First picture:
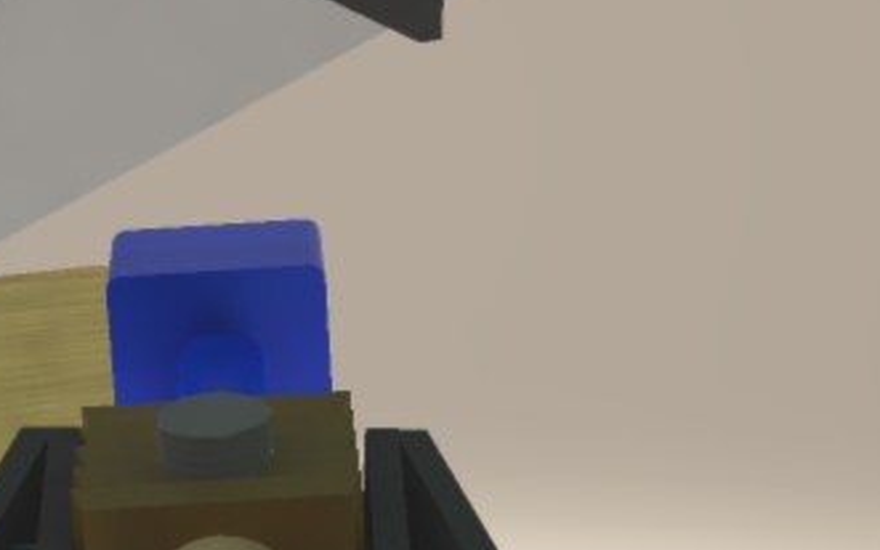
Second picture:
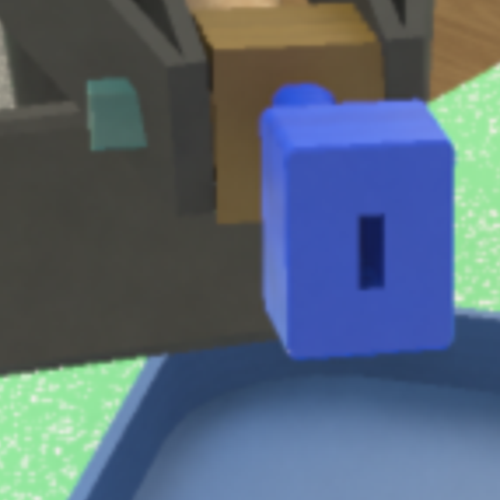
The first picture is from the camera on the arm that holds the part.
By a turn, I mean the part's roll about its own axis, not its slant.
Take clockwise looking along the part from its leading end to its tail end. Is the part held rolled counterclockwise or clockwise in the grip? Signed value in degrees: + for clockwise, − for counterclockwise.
4
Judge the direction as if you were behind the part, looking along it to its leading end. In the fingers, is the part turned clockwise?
No
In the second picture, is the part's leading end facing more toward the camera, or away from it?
Toward
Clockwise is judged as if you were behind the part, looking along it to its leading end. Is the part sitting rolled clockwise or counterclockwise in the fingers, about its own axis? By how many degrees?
Counterclockwise, 4 degrees
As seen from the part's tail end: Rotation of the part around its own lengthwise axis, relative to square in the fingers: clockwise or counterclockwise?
Counterclockwise
